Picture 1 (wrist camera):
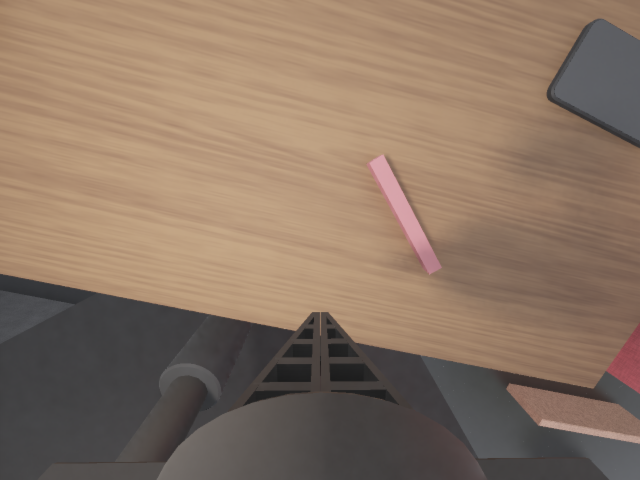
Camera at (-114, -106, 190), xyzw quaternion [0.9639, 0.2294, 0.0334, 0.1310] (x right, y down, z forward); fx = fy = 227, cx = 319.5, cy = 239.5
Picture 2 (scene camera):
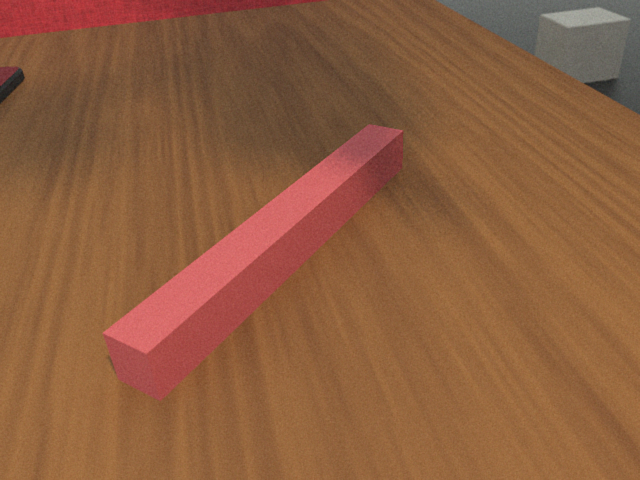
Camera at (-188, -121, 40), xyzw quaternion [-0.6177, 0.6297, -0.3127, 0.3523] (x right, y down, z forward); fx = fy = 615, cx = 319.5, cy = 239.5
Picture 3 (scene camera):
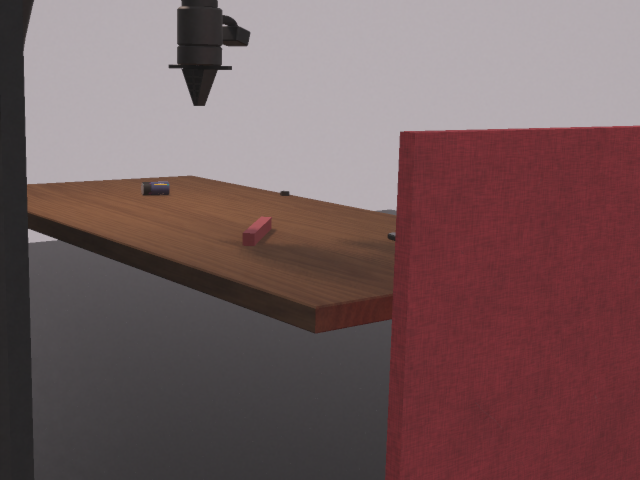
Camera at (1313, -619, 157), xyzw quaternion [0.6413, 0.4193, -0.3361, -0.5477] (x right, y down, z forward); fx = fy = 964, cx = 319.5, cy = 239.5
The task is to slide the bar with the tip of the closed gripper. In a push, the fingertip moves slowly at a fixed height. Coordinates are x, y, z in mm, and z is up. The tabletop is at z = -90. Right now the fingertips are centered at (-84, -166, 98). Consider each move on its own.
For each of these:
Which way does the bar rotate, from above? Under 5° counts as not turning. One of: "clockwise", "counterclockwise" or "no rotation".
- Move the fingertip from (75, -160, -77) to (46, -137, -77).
no rotation
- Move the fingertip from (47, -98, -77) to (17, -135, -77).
clockwise
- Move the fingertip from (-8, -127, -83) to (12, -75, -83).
counterclockwise
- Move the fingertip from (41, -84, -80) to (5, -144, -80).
clockwise
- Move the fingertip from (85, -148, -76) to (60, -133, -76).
no rotation
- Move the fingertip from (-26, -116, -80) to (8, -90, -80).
clockwise
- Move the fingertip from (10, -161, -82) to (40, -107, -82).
counterclockwise
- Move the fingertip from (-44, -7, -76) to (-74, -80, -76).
counterclockwise
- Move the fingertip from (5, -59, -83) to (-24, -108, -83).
counterclockwise
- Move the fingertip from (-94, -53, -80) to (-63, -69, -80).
no rotation
